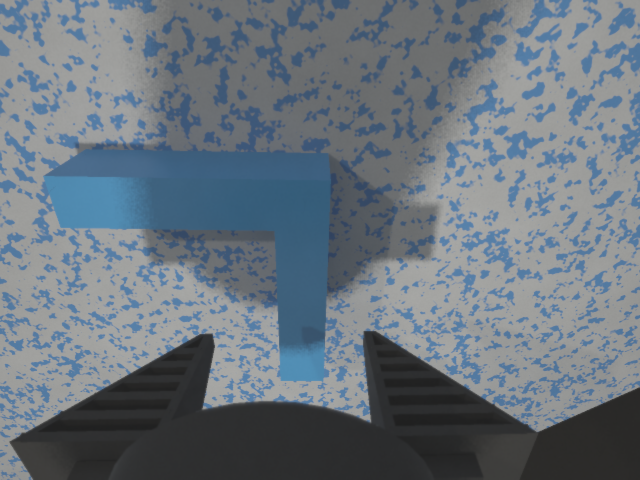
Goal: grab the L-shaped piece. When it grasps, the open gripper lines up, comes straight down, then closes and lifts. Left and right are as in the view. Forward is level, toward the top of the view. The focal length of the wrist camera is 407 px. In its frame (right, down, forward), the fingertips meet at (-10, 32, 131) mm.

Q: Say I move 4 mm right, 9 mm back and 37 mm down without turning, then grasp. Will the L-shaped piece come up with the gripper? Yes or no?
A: Yes
